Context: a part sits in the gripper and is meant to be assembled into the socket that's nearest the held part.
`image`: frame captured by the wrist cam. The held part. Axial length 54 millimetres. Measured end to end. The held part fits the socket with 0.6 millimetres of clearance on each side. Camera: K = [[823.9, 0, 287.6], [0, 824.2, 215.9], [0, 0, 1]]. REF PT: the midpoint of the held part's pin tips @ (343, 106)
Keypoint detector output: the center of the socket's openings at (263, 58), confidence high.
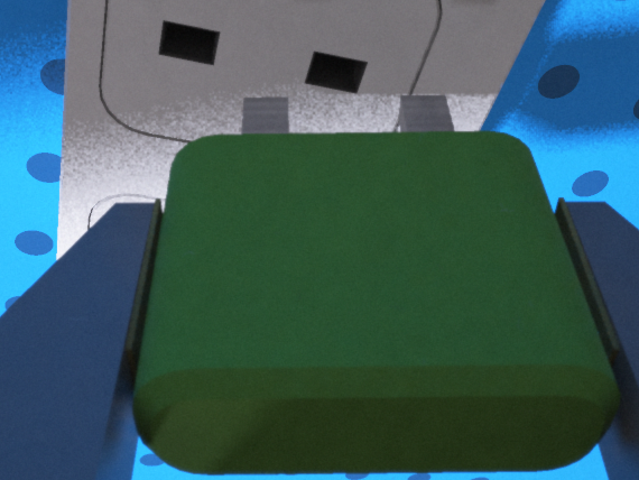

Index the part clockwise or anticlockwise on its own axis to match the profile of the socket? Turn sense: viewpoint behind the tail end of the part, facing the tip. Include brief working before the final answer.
Across its tip, its midline runs from (244, 107) to (443, 104)
Matched to the socket, that would run from (246, 87) to (438, 123)
So it's rolled about 14° anticlockwise
Final answer: Clockwise
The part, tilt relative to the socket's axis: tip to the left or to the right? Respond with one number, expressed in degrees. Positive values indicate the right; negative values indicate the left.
-1
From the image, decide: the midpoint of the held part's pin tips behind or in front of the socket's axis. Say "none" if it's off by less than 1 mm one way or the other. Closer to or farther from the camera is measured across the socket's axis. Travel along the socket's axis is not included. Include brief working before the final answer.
Tip at (343, 106), socket at (263, 58)
Gap along the axis ≈ 7.7 mm
Pushed straight in, it lands at (342, 74)
Its miss has a component of 16.3 px away from the viewer
Scale that way ≈ 5.67 px/mm
Offset = 16.3 / 5.67 = 2.9 mm
Final answer: Behind
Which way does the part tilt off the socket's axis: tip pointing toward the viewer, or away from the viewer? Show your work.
Tip at (343, 106)
50 mm back along its center line: (372, 398)
If it were straight, that would be at (359, 413)
The difference has a component of 14.0 px toward the viewer
At about 5.61 px/mm, that's 14.0 / 5.61 = 2.5 mm
Its tail end leans asin(2.5 / 50) = 3° that way, so its tip points away from the viewer
Final answer: Away
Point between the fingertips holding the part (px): (356, 233)
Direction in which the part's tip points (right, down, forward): [0.00, -0.67, 0.74]
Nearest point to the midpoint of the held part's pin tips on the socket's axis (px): (261, 89)
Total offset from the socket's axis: 12.0 mm
